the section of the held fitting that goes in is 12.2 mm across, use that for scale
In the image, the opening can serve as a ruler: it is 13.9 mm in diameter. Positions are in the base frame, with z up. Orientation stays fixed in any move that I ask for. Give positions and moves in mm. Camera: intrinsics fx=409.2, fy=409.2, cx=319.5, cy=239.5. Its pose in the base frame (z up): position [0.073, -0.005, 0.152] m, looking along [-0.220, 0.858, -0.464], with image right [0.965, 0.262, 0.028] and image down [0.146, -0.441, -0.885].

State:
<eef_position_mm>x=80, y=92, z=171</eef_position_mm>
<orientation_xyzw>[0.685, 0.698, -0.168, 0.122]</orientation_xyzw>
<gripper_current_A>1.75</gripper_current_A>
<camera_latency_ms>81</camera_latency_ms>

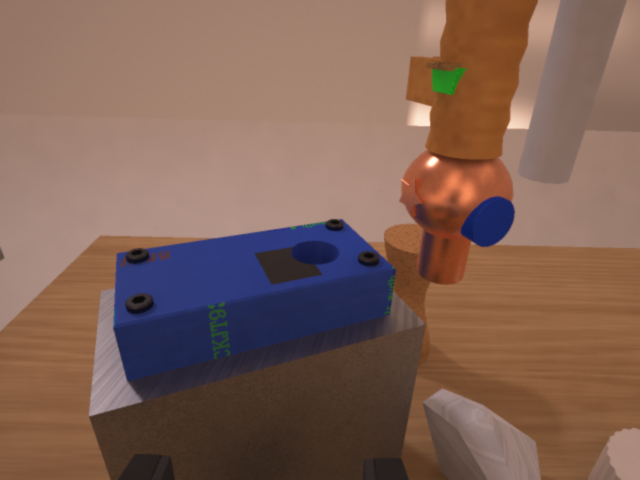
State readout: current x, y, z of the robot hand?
x=80, y=92, z=171
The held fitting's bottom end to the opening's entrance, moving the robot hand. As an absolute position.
x=46, y=93, z=171
